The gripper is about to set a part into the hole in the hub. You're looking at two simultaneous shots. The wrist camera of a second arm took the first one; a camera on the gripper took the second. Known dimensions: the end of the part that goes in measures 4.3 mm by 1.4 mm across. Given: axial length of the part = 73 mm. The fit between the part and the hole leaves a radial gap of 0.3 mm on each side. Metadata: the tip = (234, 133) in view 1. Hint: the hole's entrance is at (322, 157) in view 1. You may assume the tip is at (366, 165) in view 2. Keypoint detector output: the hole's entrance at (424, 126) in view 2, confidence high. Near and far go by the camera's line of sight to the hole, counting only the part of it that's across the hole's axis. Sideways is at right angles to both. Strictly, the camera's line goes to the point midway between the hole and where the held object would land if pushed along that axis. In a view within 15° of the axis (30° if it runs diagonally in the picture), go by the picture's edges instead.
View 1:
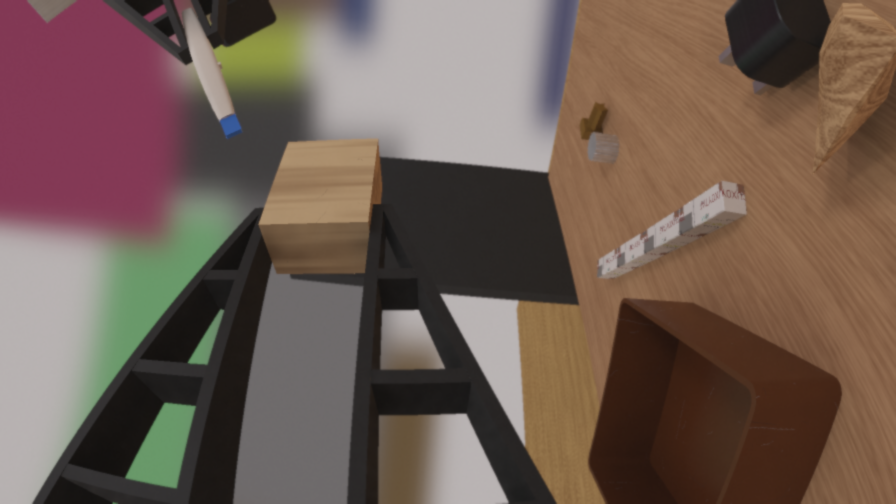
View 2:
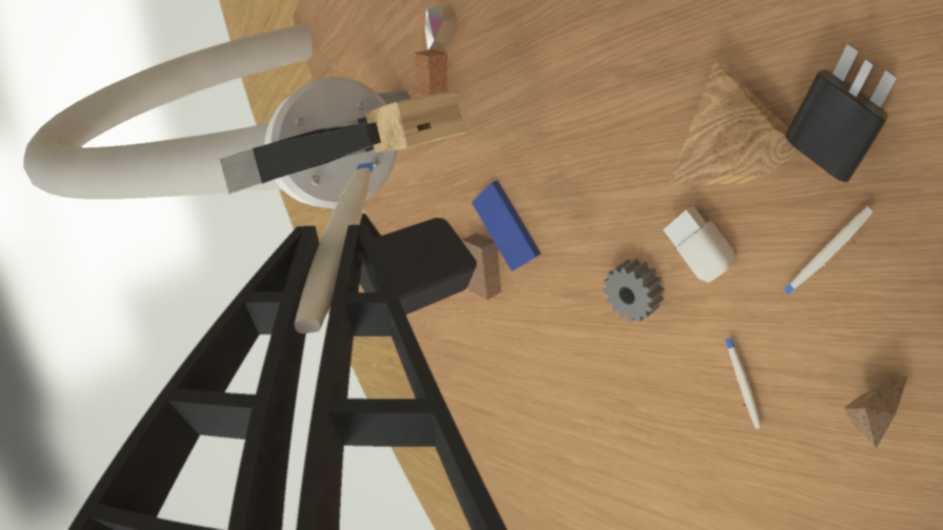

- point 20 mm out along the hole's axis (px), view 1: (334, 115)
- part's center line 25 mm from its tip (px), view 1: (212, 80)
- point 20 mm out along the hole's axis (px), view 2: (455, 120)
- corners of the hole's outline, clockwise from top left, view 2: (416, 125), (430, 122), (431, 128), (417, 131)
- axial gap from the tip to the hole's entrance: 3 mm
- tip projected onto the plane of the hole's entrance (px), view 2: (362, 165)
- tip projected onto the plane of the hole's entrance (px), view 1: (230, 140)

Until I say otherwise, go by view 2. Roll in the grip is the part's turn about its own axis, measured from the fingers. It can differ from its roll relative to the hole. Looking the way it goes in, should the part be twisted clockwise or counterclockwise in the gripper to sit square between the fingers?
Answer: It should be twisted clockwise in the gripper.

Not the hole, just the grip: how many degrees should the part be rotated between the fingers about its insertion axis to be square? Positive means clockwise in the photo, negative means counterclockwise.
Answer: 9°

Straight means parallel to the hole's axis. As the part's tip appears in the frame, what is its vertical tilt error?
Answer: Tip tilted up

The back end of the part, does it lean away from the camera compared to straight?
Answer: No

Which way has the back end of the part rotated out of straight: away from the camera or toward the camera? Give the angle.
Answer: Toward the camera, 30°

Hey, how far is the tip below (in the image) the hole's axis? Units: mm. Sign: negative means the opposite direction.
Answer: 9

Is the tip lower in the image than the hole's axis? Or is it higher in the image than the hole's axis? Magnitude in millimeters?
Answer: 9 mm lower

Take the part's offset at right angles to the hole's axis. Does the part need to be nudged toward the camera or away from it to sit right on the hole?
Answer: Away from it

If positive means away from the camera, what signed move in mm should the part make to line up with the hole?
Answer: +22 mm
